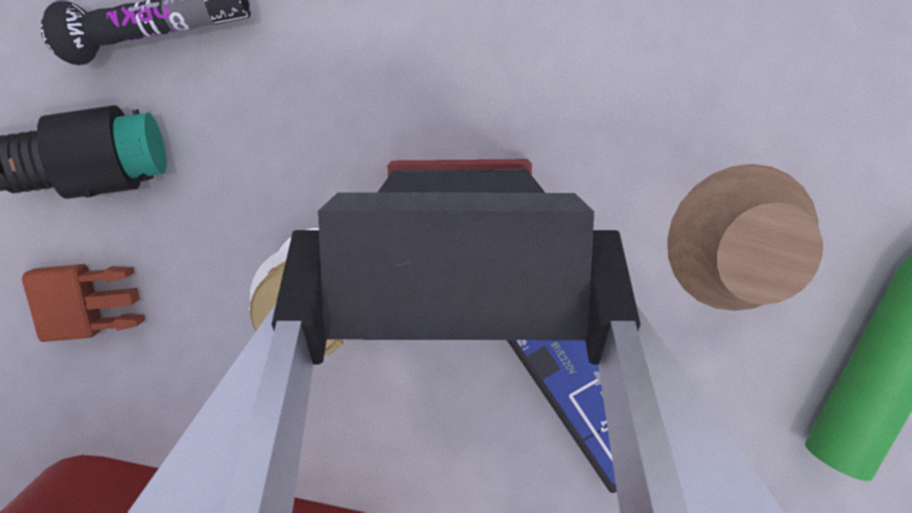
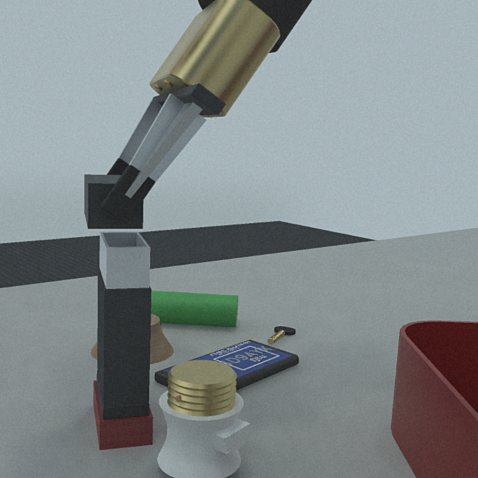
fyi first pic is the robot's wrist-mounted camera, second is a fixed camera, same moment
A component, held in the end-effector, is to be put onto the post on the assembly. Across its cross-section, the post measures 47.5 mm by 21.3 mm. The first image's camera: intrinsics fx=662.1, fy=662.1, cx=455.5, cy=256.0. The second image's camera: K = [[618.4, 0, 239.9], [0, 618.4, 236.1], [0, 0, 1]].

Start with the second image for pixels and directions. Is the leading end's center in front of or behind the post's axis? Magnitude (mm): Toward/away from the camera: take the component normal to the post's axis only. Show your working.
The second image: leading end at (111, 221), post at (123, 239)
The first image: leading end at (456, 249), post at (461, 264)
Let g be the gap along the axis, d the offset away from the second image's camera, and s the offset to the right in the second image
s ≈ -6.2 mm
In the second image it looks 9.4 mm out along the axis: 0.98 g + 0.18 d = 9.4
In the first image it looks -1.2 mm across the axis (right is positive): 0.99 d - 0.11 s = -1.2
Solving: g = 9.9 mm, d = -1.9 mm
=> in front, 1.9 mm
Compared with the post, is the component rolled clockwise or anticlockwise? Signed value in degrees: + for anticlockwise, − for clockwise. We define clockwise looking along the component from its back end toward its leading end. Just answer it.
-1
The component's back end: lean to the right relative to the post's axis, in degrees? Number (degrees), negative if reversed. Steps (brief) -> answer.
Leading end at (111, 221)
20 mm back along its center line: (112, 182)
If it were straight, that would be at (112, 182)
The difference has a component of 0.0 px to the left
At about 1.98 px/mm, that's 0.0 / 1.98 = 0.0 mm
Its back end leans asin(0.0 / 20) = 0° that way
=> 0
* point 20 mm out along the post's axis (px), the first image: (462, 289)
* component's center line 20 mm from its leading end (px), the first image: (455, 274)
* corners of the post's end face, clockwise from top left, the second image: (99, 231), (138, 231), (150, 247), (106, 248)
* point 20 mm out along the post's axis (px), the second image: (124, 201)
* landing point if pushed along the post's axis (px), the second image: (111, 239)
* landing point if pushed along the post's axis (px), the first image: (456, 239)
